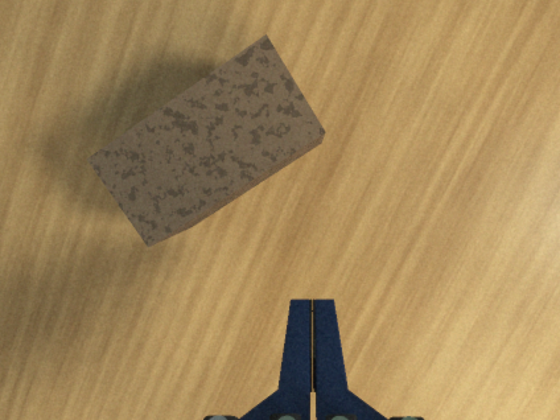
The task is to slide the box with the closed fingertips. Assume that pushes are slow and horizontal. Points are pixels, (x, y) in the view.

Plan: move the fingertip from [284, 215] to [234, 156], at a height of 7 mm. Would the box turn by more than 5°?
No
